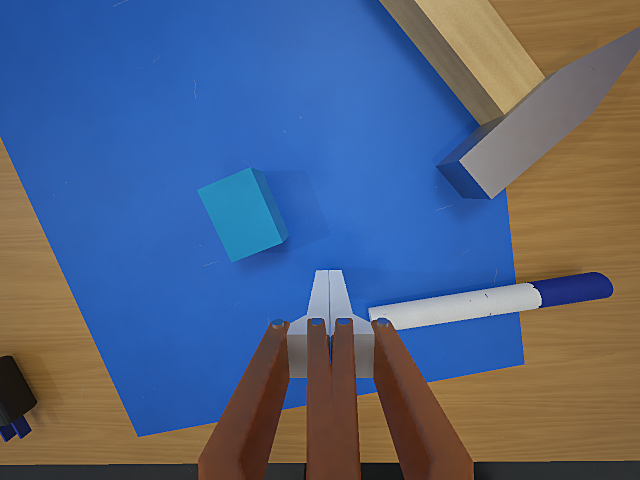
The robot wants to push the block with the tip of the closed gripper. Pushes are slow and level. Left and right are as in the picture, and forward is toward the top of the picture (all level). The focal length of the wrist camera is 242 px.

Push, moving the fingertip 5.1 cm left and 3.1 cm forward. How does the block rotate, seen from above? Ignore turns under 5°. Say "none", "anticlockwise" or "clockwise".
clockwise

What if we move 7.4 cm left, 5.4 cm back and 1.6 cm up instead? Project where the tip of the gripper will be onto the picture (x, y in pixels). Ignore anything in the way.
(209, 374)

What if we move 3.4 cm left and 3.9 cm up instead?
(259, 314)
